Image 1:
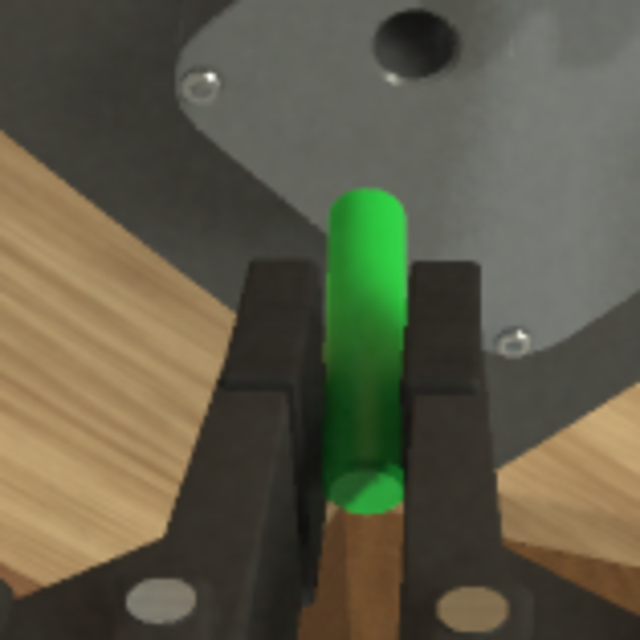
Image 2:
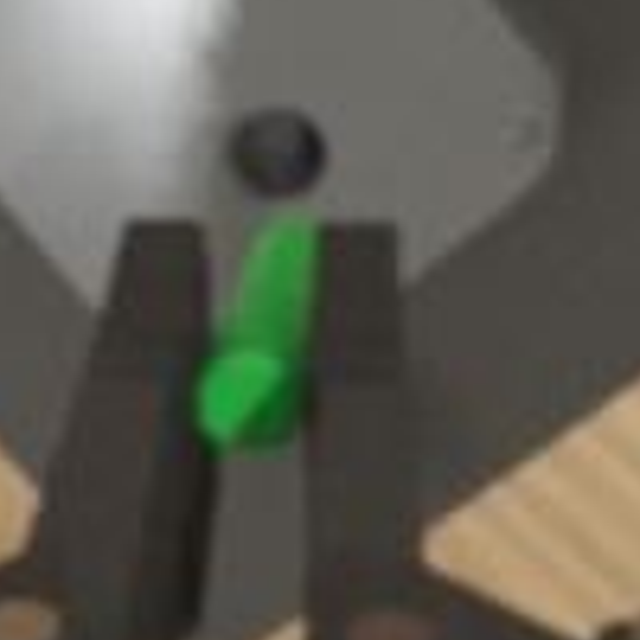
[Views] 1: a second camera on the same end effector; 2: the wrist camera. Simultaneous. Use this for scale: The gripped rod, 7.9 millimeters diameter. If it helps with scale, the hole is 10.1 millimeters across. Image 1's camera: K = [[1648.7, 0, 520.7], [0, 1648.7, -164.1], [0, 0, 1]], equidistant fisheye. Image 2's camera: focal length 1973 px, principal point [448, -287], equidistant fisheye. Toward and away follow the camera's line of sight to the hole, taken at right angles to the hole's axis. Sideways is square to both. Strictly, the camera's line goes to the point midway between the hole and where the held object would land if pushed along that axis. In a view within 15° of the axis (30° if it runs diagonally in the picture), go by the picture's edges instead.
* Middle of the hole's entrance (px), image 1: [414, 48]
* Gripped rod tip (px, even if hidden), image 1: [366, 211]
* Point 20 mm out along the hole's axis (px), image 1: [424, 149]
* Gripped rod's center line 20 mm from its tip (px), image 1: [366, 350]
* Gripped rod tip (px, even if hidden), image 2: [300, 256]
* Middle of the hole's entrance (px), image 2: [278, 155]
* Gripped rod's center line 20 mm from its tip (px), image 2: [275, 328]
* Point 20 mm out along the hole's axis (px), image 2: [246, 213]
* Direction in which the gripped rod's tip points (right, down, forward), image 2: [0.03, -0.02, 1.00]
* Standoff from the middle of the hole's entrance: 31 mm
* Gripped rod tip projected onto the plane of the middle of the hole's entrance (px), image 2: [342, 161]
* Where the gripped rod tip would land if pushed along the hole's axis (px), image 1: [358, 48]

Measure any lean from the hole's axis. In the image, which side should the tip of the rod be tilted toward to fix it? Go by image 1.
Left

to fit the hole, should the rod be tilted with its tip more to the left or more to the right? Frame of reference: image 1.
left

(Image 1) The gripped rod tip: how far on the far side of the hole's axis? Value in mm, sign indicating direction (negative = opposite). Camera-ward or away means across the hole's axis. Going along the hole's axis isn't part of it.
-1

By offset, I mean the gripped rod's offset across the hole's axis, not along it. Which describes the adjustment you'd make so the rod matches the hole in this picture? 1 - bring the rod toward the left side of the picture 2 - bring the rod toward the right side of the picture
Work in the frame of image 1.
2

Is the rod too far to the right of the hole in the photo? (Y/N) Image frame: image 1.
N

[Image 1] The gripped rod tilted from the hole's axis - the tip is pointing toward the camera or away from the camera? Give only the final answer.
Toward

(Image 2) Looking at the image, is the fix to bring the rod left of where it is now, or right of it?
The fix is to bring it left.

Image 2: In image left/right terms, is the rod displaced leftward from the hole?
No

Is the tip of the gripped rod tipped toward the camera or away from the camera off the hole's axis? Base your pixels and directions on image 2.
Away

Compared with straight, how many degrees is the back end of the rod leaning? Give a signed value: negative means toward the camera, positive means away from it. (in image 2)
-2.9°
